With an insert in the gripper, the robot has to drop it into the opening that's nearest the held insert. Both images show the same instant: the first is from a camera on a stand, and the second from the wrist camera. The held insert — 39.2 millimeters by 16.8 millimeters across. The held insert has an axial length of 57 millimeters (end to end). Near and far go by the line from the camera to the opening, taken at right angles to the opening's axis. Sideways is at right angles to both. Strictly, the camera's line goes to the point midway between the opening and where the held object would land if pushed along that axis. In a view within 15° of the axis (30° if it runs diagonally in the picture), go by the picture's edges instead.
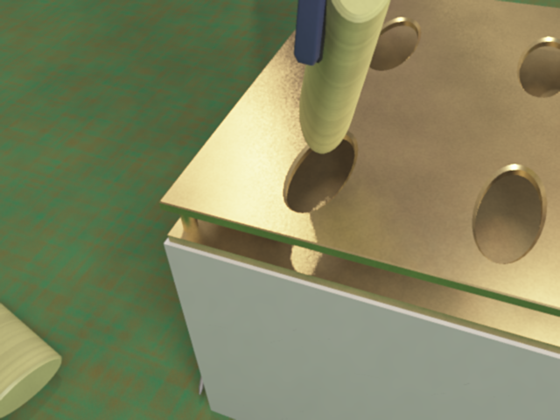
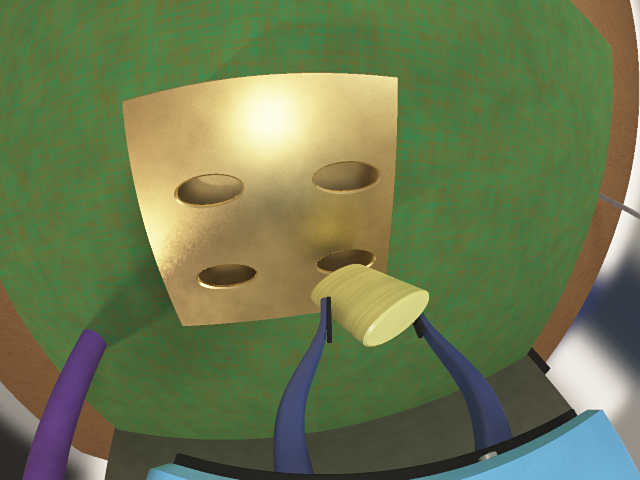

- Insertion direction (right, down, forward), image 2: [-0.20, -0.43, 0.88]
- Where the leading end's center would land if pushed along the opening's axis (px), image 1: [328, 147]
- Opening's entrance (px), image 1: [321, 168]
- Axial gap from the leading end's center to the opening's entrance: 18.0 mm
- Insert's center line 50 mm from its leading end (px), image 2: [391, 313]
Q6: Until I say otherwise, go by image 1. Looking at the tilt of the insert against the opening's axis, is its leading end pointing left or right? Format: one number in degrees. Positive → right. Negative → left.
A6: -9
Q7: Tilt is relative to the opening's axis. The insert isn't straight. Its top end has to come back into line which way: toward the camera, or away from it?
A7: away
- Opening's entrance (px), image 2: [346, 262]
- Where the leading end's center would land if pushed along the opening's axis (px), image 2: [331, 266]
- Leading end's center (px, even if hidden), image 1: [327, 100]
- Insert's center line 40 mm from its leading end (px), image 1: [351, 6]
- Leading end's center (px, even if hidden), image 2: [338, 282]
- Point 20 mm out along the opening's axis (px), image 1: [320, 115]
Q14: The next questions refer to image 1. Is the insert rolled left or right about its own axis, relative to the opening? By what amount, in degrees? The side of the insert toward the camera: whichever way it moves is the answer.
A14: Right, 15°
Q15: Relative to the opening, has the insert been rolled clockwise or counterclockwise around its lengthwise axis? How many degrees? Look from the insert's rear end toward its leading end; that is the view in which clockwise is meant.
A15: Counterclockwise, 15°
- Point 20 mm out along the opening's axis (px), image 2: [355, 279]
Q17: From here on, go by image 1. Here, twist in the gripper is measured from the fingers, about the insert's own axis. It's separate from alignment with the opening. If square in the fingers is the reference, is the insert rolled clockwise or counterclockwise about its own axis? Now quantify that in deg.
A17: Counterclockwise, 22°
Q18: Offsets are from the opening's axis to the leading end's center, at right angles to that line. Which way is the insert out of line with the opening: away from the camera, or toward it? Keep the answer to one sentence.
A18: It is out of line away from the camera.
